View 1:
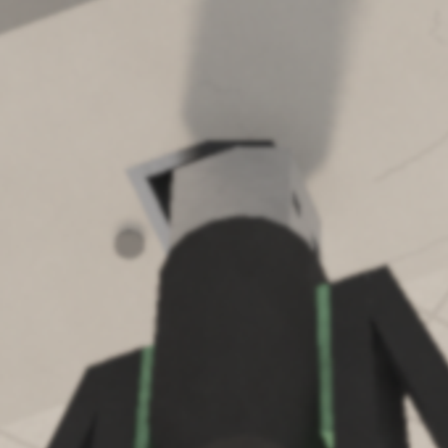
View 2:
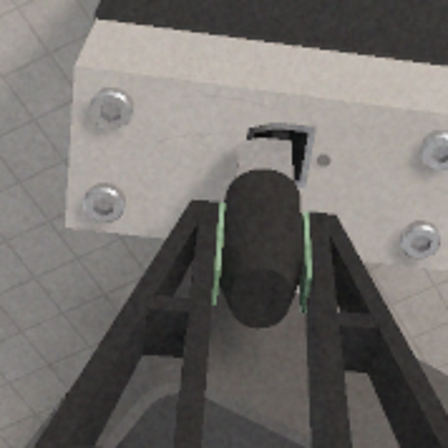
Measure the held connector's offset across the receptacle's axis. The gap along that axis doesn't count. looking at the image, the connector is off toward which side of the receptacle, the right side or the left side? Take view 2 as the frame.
the left side
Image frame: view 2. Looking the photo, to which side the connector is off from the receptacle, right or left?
Left
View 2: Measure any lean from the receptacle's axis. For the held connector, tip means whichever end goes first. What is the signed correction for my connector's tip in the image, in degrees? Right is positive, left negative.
2°
